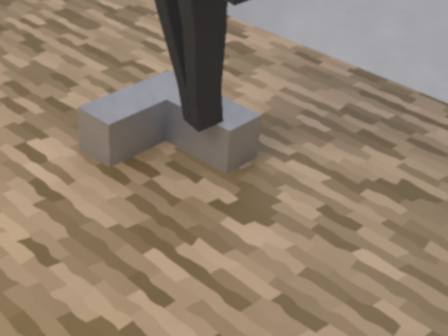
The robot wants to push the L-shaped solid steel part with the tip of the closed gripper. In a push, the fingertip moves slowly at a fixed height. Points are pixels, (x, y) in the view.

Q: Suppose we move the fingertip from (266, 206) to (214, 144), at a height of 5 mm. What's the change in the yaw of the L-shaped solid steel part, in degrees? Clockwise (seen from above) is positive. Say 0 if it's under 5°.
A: -18
